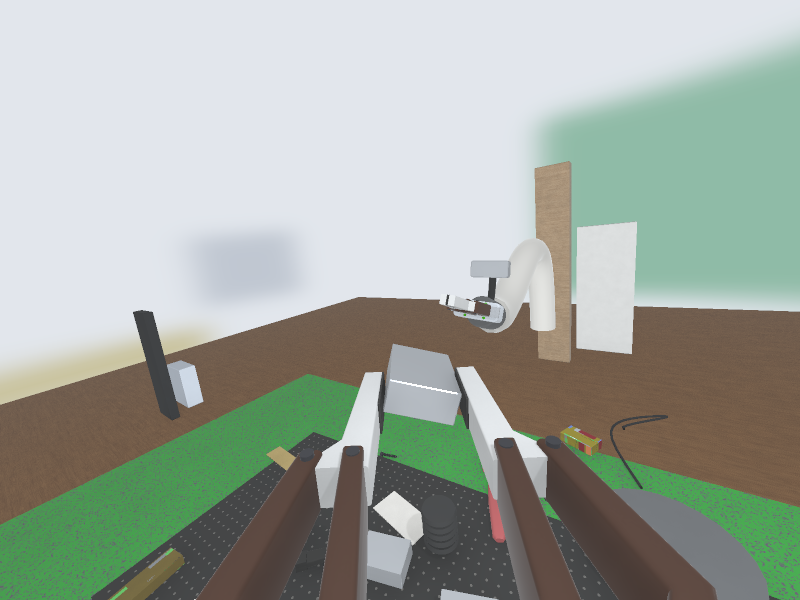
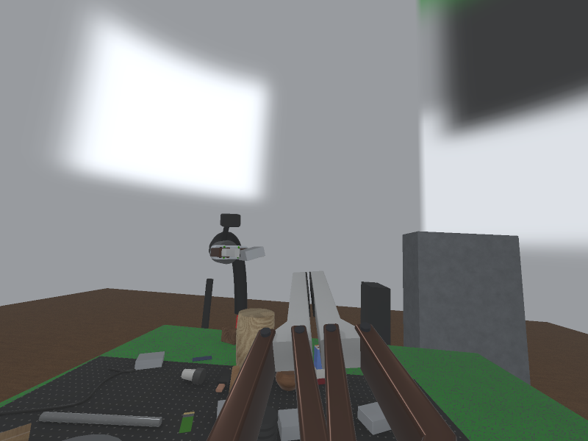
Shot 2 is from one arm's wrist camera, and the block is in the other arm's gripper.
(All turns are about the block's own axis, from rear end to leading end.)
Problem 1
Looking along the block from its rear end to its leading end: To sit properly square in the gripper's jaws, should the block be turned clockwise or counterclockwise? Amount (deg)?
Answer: counterclockwise, 16°
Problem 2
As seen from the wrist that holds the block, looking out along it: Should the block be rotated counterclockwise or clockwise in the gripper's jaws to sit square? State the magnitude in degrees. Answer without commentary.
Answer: counterclockwise, 16°
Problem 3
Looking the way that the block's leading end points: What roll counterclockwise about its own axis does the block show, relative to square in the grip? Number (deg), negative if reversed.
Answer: -16
